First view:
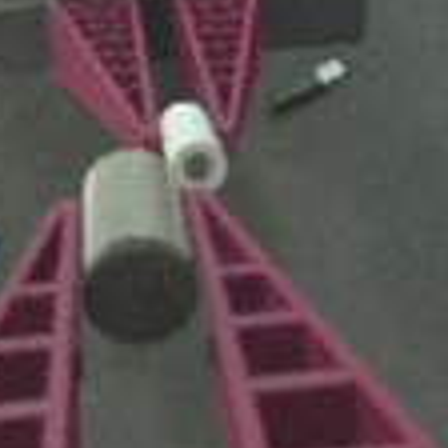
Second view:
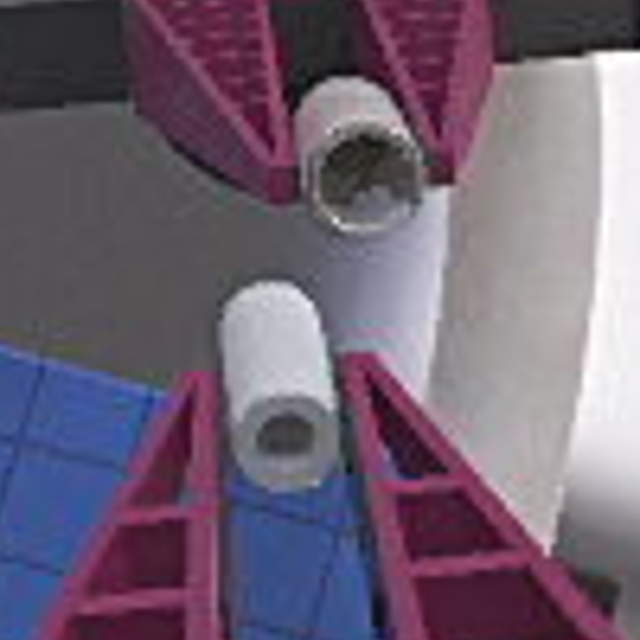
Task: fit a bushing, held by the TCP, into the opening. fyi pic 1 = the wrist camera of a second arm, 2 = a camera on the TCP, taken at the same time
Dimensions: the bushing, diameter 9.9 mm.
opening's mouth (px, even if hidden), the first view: (130, 191)
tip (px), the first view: (198, 167)
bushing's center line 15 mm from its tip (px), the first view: (189, 140)
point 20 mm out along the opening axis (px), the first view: (126, 139)
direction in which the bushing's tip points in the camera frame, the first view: [0.09, 0.20, -0.98]
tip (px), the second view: (270, 329)
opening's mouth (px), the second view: (365, 182)
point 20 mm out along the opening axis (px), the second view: (382, 230)
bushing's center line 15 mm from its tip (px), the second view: (280, 396)
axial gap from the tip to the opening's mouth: 23.2 mm
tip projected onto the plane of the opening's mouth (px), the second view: (263, 261)
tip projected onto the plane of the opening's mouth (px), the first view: (213, 230)
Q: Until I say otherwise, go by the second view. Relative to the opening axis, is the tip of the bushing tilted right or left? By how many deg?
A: 1 degree left
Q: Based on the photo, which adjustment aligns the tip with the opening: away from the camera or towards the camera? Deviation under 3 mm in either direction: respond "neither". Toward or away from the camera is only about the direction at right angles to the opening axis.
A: towards
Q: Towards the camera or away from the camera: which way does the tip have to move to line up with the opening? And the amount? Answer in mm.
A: 6.6 mm towards
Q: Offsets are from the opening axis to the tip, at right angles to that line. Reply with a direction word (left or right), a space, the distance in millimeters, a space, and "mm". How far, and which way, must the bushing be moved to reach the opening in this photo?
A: right 13.1 mm
